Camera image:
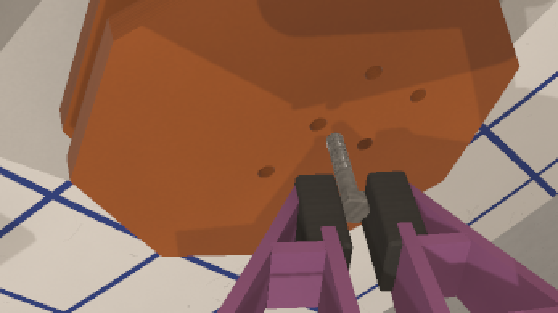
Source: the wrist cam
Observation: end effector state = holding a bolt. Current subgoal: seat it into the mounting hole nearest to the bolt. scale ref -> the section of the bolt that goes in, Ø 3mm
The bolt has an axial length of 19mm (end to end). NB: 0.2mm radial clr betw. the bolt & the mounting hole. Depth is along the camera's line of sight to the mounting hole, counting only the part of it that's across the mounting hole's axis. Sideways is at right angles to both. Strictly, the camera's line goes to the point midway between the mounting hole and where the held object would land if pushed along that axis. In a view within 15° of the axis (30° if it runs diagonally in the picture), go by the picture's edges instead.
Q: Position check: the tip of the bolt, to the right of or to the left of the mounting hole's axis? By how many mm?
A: right, 1.5 mm
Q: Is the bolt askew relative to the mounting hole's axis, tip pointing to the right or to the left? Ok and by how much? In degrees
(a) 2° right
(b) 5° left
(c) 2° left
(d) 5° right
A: d
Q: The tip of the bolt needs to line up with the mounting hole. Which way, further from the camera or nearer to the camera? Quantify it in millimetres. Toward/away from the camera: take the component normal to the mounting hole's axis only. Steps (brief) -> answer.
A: Tip at (334, 139), mounting hole at (318, 124)
Gap along the axis ≈ 6.4 mm
Pushed straight in, it lands at (322, 112)
Its miss has a component of 9.3 px nearer to the camera
Scale that way ≈ 3.46 px/mm
Offset = 9.3 / 3.46 = 2.7 mm
Answer: further, 2.7 mm
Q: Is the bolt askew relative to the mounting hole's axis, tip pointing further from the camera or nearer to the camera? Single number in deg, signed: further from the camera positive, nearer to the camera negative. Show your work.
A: If it were straight, the bolt would be seen about 54° from end-on
It's seen about 37° from end-on
Its rear end leans 54 - 37 = 17° nearer to the camera, so its tip points further from the camera
Answer: 17
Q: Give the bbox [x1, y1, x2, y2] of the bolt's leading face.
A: [325, 132, 343, 146]
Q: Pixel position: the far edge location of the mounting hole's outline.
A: (320, 129)
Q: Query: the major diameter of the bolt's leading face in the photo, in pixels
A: 18 px
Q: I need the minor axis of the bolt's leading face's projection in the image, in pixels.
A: 14 px
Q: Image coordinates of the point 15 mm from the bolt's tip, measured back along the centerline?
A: (349, 194)
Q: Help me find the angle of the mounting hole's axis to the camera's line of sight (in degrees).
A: 52°
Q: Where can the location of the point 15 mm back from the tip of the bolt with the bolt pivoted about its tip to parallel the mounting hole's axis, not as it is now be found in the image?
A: (365, 207)
